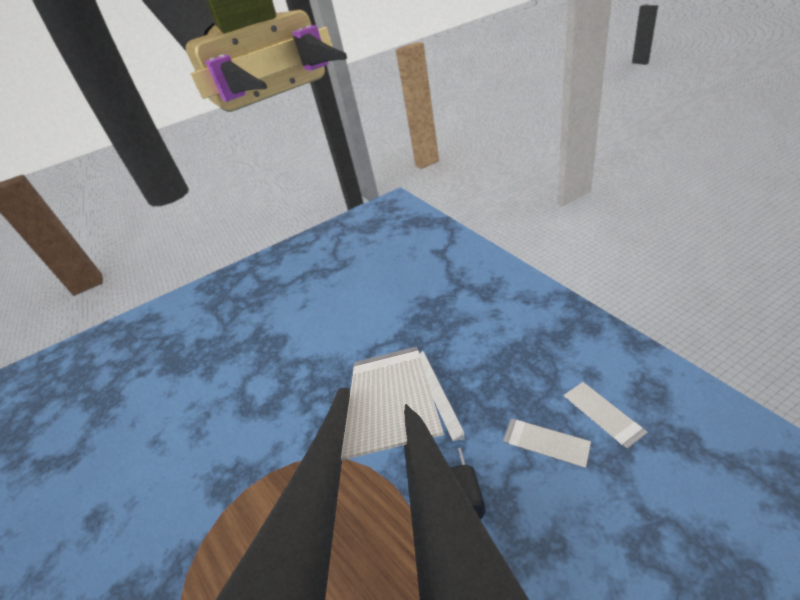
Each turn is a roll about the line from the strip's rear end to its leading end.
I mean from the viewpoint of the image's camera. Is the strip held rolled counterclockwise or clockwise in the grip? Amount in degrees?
Counterclockwise, 15°
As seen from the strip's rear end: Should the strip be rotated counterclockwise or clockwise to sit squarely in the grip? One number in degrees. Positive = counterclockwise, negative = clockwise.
-15
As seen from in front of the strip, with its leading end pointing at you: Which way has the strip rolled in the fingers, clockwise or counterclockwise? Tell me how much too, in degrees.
Clockwise, 15°
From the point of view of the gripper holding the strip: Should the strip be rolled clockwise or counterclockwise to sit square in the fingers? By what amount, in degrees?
Clockwise, 15°
